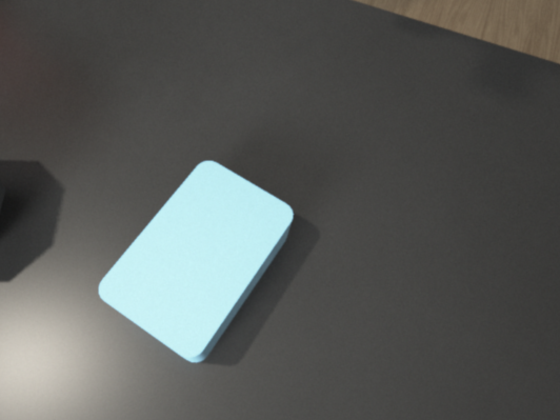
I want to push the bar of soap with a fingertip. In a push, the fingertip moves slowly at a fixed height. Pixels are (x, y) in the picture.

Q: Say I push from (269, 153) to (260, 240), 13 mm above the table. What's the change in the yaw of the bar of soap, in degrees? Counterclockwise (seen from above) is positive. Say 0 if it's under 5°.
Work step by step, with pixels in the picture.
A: In the picture, it goes mostly down.
The center of mass is at (202, 258).
The push's line passes right of the center of mass.
Pushing down, right of the center of mass, turns it clockwise.
Answer: -17
